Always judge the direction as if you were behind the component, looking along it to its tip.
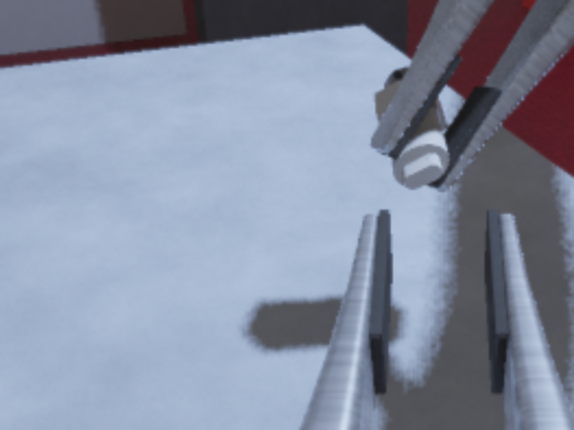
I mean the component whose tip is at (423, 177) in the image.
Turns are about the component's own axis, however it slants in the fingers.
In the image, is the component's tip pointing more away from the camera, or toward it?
toward

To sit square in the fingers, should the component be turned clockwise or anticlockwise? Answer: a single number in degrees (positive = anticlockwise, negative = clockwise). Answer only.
-25

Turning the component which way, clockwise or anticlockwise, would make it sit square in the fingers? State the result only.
clockwise
